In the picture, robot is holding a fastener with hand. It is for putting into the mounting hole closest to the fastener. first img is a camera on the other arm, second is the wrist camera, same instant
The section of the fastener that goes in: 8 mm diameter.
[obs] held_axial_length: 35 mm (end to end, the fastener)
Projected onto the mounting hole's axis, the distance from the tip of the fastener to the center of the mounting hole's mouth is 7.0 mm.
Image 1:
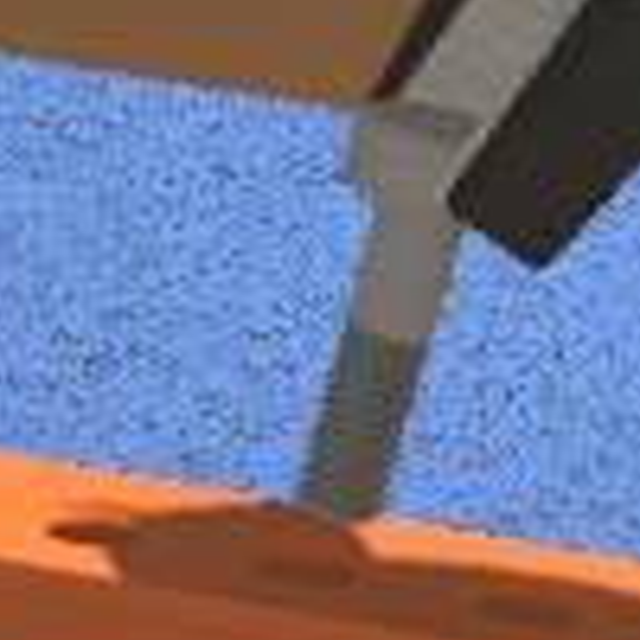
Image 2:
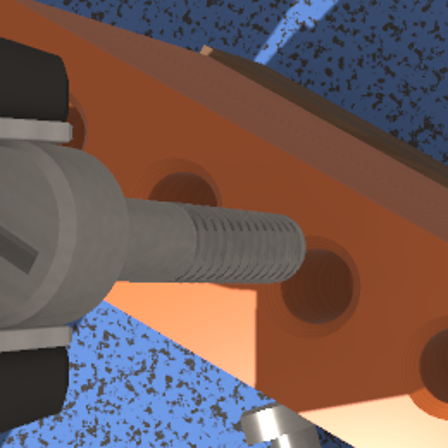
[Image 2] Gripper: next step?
Tilt the fastener's rear end 3° toward the bottom of the picture and 8° nearer to the camera, pivoting on its leading end. Move the fastener 4.7 mm toward the bottom of the picture. Then slide it straight in.

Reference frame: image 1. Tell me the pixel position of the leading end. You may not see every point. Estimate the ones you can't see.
(336, 506)

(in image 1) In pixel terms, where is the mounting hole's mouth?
(307, 560)

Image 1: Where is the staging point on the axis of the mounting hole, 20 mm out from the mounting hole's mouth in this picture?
(332, 349)

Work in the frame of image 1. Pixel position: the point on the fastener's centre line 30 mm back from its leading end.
(431, 182)

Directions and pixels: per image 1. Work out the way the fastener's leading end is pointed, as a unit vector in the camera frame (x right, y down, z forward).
[-0.19, 0.90, 0.39]

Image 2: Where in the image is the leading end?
(277, 248)

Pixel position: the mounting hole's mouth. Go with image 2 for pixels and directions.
(310, 287)

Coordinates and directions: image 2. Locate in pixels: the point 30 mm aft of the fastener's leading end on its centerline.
(44, 235)

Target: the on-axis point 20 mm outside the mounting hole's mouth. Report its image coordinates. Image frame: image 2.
(213, 296)

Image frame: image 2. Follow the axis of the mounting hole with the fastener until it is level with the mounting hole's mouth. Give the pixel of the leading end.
(307, 248)

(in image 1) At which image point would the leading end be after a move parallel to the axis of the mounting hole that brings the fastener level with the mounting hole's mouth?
(327, 579)
